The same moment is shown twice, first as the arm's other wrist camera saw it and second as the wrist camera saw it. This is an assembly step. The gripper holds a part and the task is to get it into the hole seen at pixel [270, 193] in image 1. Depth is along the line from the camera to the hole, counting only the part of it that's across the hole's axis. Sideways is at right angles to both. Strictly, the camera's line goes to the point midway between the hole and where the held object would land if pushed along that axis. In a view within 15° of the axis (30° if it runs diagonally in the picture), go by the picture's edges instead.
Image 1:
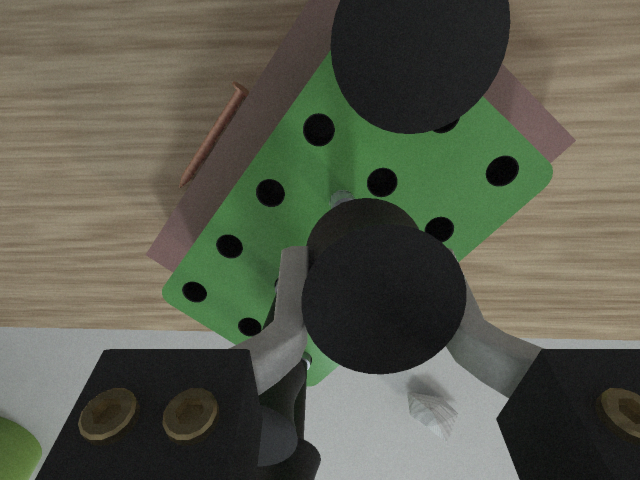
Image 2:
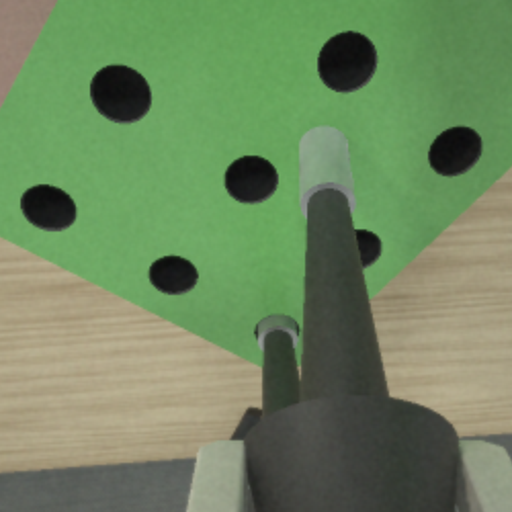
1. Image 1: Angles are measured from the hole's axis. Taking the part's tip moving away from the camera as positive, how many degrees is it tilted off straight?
10°
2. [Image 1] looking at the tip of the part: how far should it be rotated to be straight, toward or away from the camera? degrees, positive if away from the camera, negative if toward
-10°
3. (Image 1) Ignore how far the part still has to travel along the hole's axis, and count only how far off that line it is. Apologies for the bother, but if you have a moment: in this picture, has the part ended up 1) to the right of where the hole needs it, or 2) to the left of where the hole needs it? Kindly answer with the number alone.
1
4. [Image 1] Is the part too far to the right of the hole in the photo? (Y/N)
Y
